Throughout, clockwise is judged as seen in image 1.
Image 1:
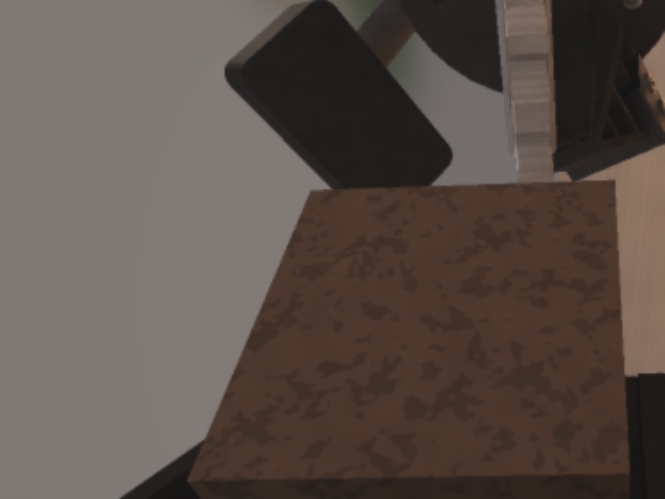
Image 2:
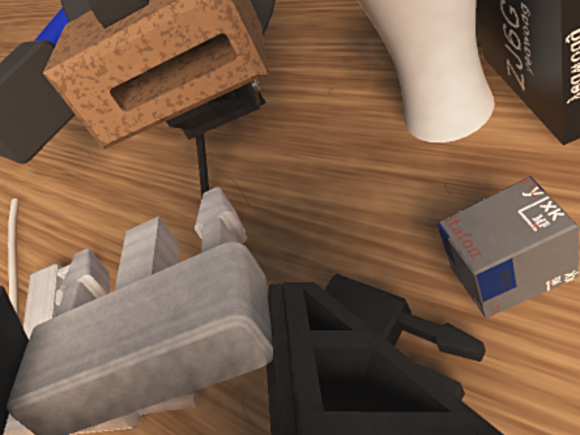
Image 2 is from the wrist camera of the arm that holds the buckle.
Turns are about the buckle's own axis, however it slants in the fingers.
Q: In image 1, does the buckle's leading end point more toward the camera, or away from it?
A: Toward

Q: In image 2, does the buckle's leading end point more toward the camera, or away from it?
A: Away

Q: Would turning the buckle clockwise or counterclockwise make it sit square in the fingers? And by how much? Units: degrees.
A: Counterclockwise, 28°

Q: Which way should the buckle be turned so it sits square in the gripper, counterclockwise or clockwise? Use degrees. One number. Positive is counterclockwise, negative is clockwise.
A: 28
